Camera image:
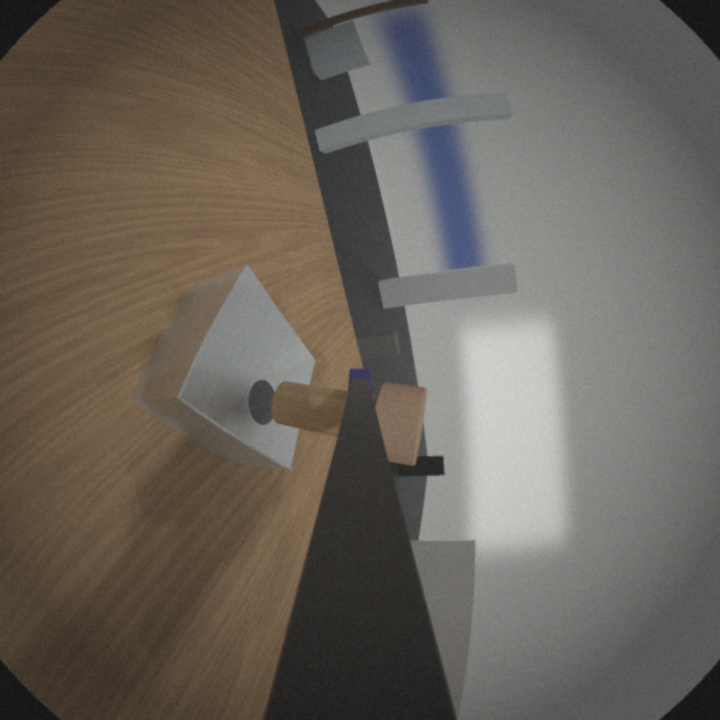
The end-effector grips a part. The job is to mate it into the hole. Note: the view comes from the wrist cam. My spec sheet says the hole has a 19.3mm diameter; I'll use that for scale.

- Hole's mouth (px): [263, 402]
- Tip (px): [283, 402]
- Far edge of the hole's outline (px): [276, 402]
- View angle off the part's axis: 61 degrees
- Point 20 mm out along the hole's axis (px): [303, 401]
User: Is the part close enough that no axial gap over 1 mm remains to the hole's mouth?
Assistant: No
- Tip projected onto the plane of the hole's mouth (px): [262, 403]
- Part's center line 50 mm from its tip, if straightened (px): [408, 396]
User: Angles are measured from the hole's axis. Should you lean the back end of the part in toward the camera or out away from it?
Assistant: toward
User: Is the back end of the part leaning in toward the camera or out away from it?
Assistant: away
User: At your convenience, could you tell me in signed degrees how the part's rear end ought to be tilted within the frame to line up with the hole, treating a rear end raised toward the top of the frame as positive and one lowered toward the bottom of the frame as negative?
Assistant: +12°
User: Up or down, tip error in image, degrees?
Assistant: Up 12°
